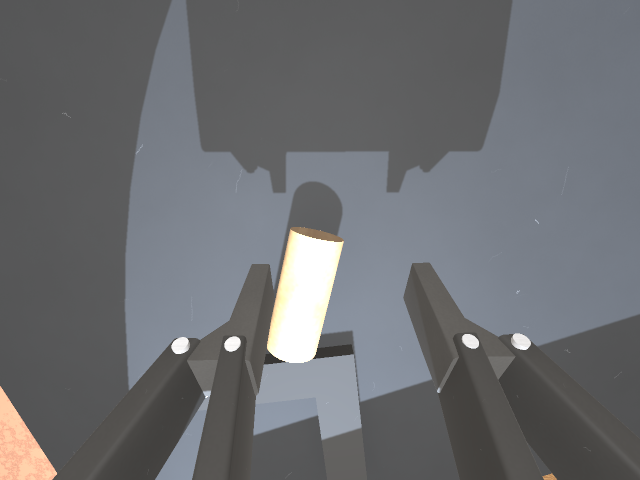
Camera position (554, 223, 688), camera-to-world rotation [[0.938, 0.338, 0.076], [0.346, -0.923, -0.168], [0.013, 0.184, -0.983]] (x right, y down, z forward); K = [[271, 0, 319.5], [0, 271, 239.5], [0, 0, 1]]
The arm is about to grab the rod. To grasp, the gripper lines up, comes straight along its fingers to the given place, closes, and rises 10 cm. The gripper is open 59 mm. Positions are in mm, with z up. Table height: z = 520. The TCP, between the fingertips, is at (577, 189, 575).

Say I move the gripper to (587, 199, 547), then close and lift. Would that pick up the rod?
No
